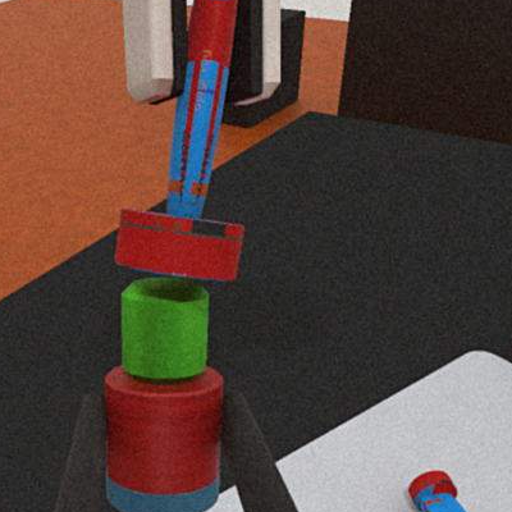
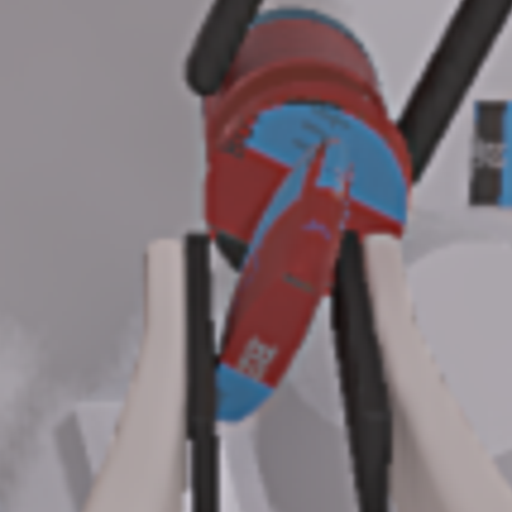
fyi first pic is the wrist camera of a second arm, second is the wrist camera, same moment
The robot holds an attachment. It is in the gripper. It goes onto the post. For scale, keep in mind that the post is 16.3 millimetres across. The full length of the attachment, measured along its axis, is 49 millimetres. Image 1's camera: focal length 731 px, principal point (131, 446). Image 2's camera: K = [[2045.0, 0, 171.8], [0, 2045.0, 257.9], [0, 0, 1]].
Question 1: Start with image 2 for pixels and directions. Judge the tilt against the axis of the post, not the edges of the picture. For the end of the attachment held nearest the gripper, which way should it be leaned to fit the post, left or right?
right

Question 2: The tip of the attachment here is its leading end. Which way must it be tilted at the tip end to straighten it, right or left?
left

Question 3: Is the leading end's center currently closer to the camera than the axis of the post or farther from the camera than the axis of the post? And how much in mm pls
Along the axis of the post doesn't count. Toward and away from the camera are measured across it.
Closer, 3.5 mm
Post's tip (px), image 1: (165, 283)
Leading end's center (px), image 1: (174, 271)
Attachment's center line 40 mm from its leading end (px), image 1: (212, 21)
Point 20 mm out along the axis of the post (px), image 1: (166, 167)
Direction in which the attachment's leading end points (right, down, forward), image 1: [-0.13, 0.94, 0.32]
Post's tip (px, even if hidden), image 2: (310, 198)
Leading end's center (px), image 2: (312, 175)
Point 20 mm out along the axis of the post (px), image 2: (323, 260)
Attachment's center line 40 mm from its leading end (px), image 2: (272, 312)
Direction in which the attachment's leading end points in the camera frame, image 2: [0.15, -0.35, 0.92]
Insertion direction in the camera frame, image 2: [0.00, -0.35, 0.94]
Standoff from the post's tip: 2.8 mm
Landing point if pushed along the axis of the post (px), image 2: (310, 168)
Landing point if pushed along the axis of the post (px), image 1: (174, 286)

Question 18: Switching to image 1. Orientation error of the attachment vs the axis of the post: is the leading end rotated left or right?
Left

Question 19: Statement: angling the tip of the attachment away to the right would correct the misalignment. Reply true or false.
true

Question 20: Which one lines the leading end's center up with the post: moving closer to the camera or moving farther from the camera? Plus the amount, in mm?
Farther, 3.1 mm
